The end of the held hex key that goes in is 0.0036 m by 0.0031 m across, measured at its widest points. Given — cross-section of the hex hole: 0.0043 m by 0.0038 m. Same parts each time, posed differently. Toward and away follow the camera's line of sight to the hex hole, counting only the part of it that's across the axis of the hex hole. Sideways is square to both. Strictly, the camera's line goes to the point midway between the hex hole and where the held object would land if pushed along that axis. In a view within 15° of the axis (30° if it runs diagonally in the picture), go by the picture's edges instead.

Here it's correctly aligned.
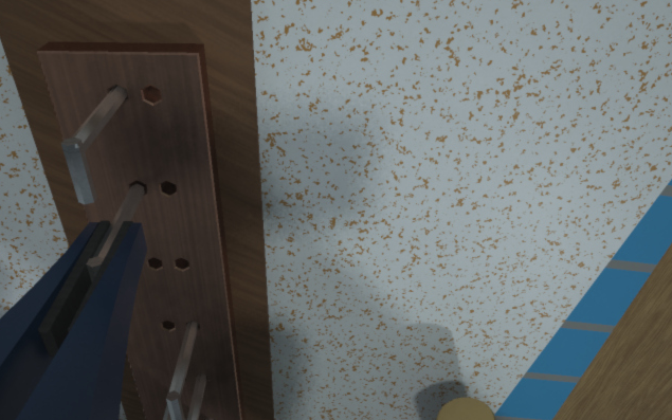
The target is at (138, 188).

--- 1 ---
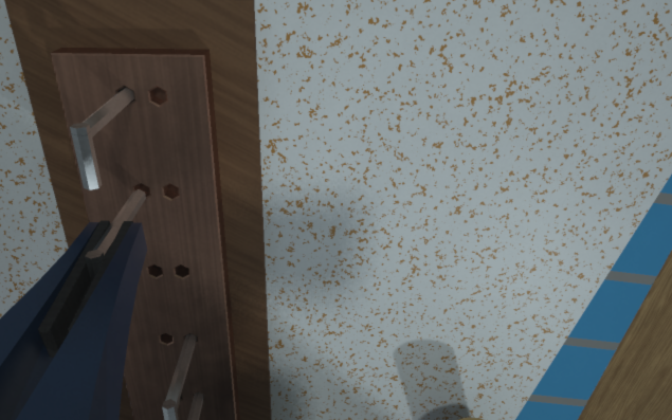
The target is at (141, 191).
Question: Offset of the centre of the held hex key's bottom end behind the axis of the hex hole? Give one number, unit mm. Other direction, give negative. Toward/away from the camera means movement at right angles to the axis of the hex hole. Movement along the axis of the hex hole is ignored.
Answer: 0.0
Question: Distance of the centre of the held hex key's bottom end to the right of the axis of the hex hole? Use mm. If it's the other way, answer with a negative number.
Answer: 0.0
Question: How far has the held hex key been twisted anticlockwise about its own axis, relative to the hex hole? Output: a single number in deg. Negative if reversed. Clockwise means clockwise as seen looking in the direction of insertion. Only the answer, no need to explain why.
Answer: 0
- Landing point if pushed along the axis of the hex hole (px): (141, 192)
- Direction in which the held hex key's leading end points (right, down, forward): [0.00, -0.50, 0.87]
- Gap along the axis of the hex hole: 1.8 mm

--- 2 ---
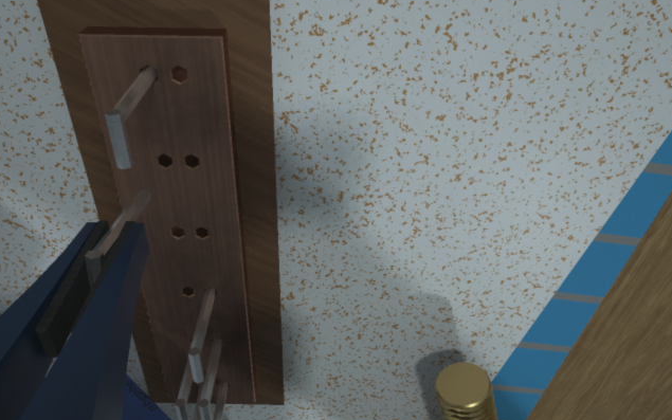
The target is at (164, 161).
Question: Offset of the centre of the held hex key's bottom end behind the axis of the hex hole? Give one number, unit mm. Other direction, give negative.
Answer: 1.2
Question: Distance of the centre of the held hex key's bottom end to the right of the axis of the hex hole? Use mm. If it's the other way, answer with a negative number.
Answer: -0.7
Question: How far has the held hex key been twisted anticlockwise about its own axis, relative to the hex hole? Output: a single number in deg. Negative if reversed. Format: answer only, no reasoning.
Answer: -4
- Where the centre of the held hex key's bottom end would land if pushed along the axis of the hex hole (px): (160, 163)
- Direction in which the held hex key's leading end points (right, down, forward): [0.05, -0.50, 0.86]
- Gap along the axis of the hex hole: 16.6 mm

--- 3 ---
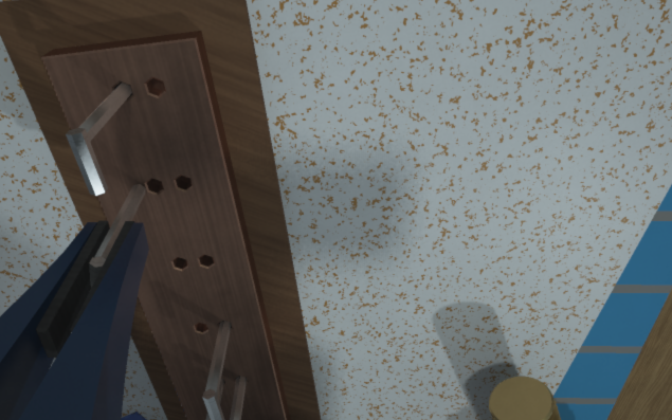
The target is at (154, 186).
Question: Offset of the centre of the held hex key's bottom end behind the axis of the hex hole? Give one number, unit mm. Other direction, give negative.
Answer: 2.5
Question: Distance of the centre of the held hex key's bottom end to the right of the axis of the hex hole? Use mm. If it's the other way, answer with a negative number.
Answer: -2.9
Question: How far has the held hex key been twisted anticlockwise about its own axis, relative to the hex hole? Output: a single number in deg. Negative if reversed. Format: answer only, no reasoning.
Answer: -19
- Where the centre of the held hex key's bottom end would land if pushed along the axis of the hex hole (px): (140, 188)
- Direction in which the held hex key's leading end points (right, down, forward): [0.00, -0.59, 0.81]
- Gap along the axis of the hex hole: 0.5 mm

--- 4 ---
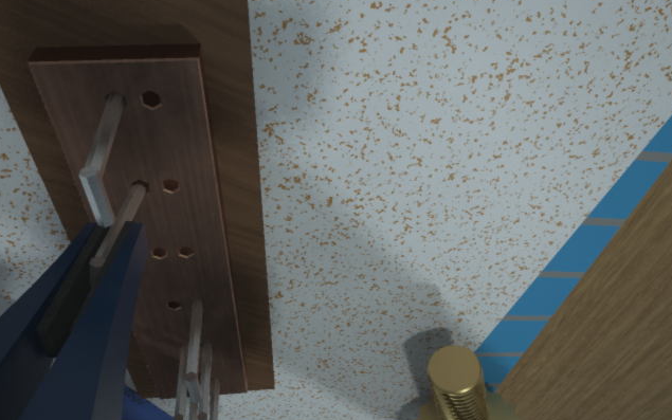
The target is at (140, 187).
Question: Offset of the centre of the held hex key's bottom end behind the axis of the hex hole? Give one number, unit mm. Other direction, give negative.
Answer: 0.3
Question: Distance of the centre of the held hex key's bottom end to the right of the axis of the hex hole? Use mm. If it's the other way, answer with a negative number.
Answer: -0.2
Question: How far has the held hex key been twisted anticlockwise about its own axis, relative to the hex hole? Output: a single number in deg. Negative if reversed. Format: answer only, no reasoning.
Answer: -11
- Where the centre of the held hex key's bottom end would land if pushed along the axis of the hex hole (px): (139, 188)
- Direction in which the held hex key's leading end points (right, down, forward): [0.00, -0.59, 0.81]
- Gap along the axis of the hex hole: 0.4 mm

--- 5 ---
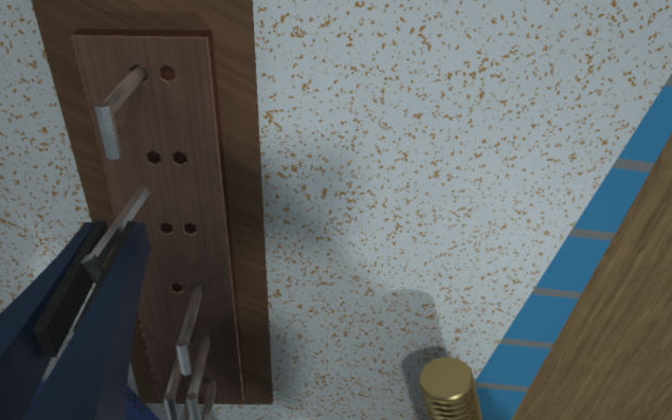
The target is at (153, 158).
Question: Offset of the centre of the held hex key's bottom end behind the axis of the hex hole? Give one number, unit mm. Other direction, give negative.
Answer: -3.4
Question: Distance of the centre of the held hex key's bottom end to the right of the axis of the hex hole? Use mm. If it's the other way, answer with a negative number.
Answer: 1.9
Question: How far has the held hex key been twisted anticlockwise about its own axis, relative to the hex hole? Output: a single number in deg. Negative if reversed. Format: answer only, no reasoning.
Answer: 22
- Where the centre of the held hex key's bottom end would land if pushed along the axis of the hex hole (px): (164, 153)
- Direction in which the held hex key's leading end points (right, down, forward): [0.07, -0.55, 0.83]
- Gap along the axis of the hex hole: 22.7 mm

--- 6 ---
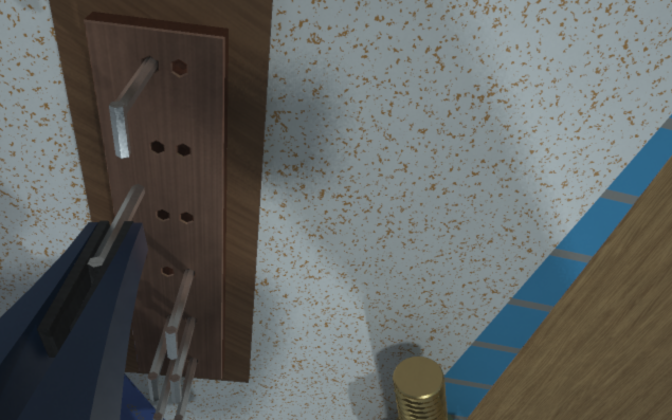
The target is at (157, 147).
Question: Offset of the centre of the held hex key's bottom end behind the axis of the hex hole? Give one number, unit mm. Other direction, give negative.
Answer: -2.3
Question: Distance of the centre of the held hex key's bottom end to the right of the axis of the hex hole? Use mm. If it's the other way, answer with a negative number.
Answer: 0.5
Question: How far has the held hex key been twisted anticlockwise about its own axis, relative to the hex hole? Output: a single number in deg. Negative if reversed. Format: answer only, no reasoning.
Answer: 1
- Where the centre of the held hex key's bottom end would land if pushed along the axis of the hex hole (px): (161, 142)
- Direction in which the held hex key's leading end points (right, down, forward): [0.00, -0.59, 0.81]
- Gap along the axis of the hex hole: 24.1 mm

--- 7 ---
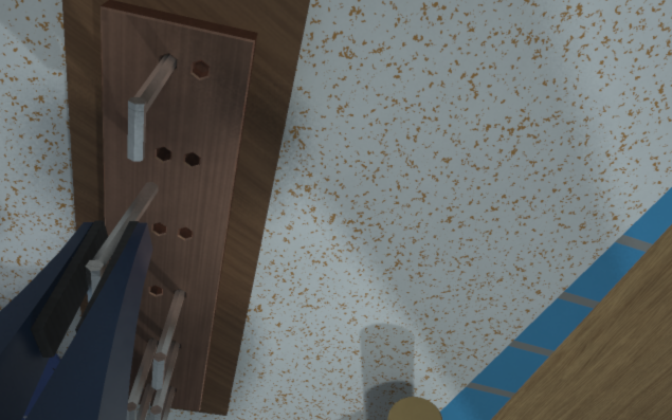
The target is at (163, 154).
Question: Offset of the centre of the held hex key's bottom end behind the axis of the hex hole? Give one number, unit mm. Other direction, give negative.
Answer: 3.5
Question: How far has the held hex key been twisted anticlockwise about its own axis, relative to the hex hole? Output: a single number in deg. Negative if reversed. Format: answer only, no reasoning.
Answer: -1
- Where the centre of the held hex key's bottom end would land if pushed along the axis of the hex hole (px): (162, 166)
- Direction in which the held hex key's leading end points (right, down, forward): [0.15, -0.63, 0.76]
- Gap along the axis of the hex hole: 10.7 mm
